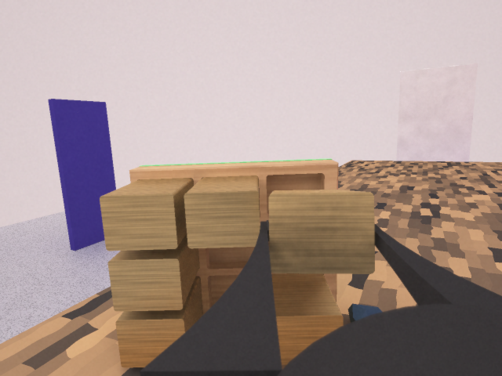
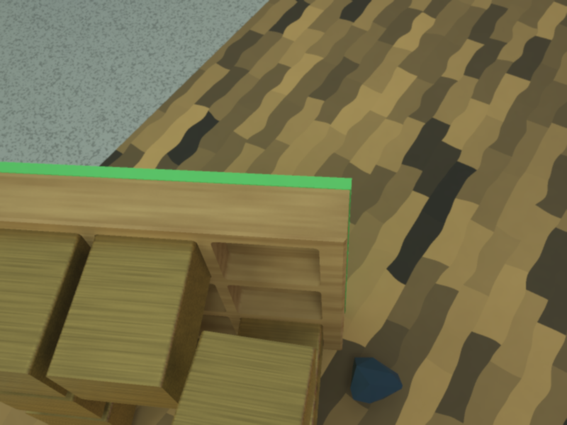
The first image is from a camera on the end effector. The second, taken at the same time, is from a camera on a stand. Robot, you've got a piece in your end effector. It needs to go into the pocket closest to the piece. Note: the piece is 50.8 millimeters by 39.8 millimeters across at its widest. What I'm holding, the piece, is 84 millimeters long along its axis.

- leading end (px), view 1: [305, 216]
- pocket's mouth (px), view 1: [295, 196]
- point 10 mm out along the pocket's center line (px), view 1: [296, 198]
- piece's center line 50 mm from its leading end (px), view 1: [313, 224]
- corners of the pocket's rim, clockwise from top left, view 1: [266, 175], [324, 173], [324, 217], [267, 219]
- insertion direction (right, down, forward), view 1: [0.02, -0.19, 0.98]
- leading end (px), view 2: [260, 360]
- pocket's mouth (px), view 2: [268, 265]
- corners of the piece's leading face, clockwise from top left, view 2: [200, 330], [316, 347], [315, 388], [213, 372]
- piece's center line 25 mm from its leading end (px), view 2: [248, 413]
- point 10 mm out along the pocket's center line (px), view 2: [265, 283]
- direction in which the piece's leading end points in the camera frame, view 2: [0.18, -0.73, 0.66]
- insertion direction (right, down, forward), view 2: [0.11, -0.84, 0.53]
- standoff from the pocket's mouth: 46.2 mm
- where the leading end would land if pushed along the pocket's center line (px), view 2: [273, 270]
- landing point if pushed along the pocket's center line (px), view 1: [298, 202]

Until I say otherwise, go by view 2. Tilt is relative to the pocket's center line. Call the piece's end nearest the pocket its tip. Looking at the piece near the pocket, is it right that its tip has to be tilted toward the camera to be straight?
Yes

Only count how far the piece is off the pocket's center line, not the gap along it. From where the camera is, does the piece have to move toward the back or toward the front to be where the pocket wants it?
front

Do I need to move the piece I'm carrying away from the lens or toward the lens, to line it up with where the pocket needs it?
I need to move it toward the lens.

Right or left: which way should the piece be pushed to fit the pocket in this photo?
It should be pushed to the left.

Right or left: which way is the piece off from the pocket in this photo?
It's off to the right.

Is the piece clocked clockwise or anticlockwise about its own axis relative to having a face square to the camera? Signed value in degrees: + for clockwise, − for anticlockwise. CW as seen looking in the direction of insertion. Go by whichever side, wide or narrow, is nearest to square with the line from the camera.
-10

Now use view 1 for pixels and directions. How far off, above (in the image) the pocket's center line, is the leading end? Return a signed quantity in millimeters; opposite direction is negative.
-5.3
